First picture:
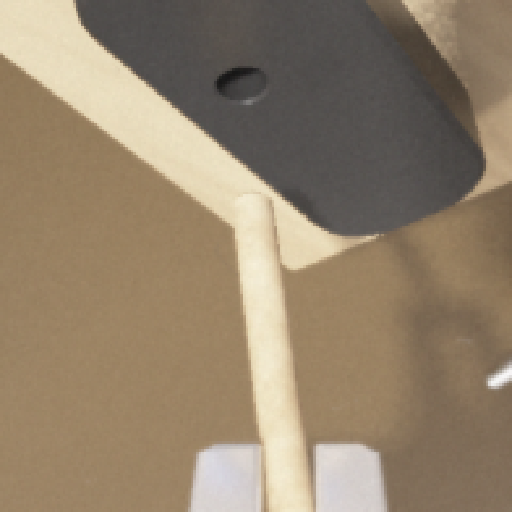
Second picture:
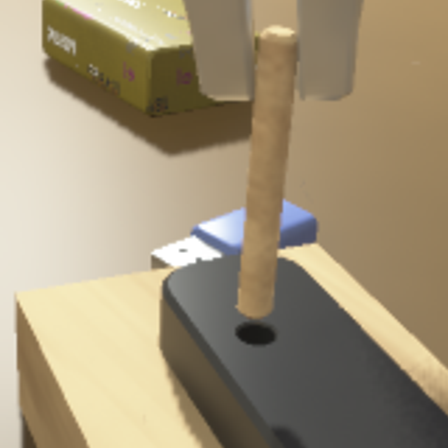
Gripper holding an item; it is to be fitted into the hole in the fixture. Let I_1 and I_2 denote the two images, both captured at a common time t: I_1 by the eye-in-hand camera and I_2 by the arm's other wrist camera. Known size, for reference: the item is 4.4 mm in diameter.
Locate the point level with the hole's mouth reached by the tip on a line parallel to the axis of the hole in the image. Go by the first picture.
(243, 135)
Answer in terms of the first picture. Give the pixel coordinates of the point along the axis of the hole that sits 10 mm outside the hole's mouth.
(252, 165)
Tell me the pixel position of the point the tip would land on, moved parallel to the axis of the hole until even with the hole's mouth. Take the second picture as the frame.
(249, 367)
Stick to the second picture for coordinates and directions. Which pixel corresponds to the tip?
(254, 312)
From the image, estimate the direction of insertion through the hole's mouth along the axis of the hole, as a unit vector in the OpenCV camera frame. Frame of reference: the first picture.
[-0.13, -0.88, 0.46]
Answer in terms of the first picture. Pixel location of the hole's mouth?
(242, 86)
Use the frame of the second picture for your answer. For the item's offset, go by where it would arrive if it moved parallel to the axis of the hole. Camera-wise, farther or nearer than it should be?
Nearer
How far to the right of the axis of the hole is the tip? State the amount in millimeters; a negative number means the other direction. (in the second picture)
-0.6
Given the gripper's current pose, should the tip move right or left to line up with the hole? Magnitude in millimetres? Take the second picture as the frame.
0.6 mm right
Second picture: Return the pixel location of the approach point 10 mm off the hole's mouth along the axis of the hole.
(262, 269)
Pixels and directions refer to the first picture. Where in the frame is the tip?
(251, 199)
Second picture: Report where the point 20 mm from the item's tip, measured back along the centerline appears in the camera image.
(267, 166)
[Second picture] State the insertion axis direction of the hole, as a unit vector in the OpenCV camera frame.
[-0.13, 0.89, 0.44]
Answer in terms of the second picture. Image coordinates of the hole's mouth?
(256, 333)
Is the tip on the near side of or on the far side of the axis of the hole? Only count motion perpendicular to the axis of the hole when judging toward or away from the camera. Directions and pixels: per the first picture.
far side
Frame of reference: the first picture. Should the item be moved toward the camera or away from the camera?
toward the camera
